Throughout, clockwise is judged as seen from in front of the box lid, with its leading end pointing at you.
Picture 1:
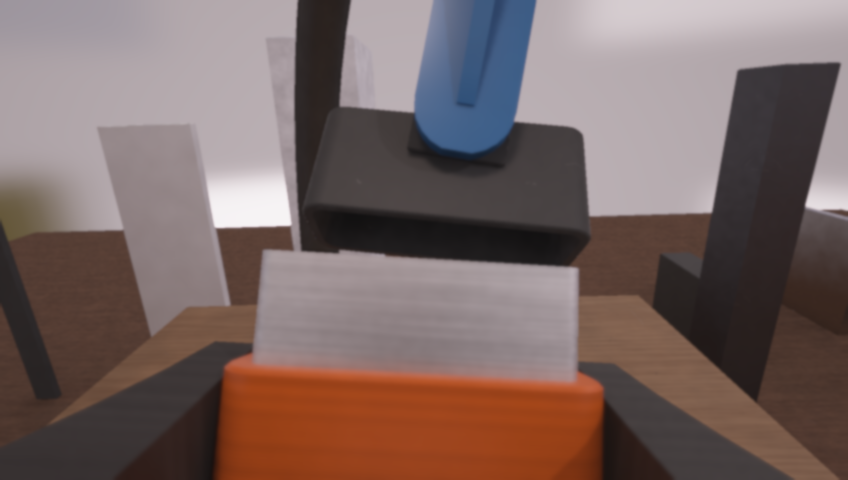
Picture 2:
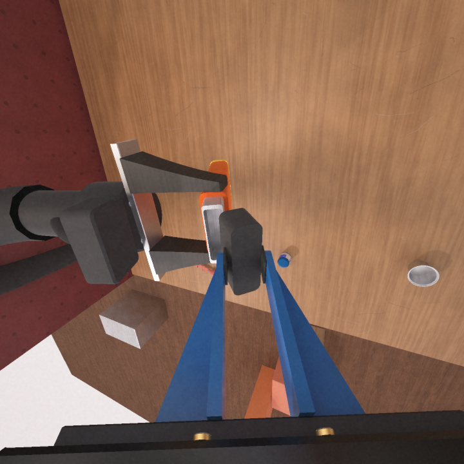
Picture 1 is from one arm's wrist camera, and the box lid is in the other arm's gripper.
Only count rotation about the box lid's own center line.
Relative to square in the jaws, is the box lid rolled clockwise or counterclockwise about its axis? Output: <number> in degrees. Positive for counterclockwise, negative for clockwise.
0.5
